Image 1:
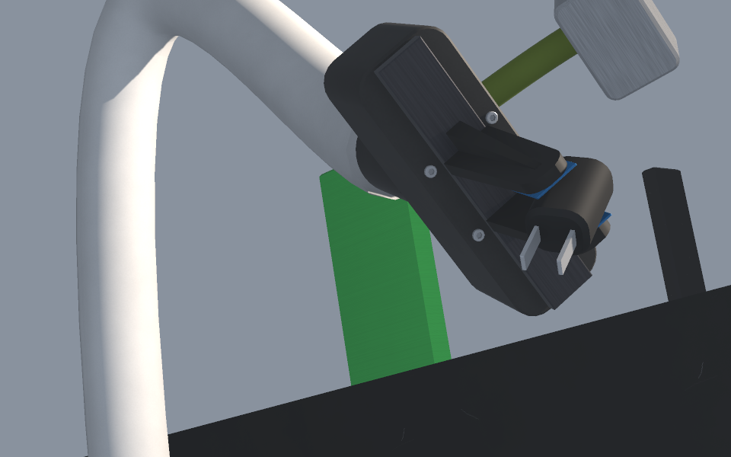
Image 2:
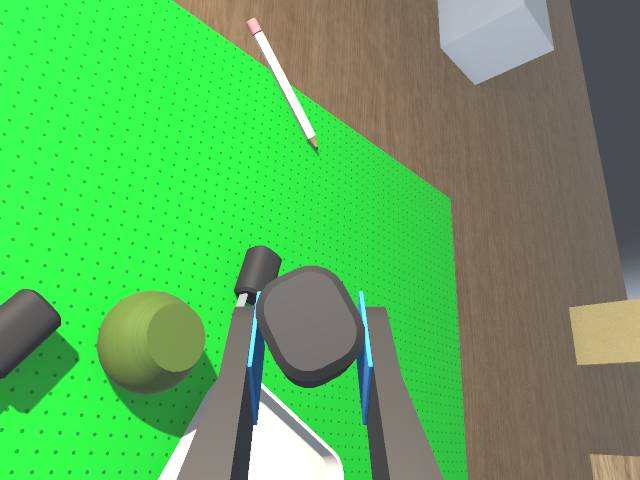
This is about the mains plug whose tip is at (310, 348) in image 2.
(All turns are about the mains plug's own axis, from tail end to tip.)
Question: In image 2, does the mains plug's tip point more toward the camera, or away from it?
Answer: Away
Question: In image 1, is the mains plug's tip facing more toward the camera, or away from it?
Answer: Toward
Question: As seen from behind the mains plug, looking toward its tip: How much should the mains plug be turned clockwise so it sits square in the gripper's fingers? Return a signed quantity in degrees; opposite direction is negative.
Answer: 27
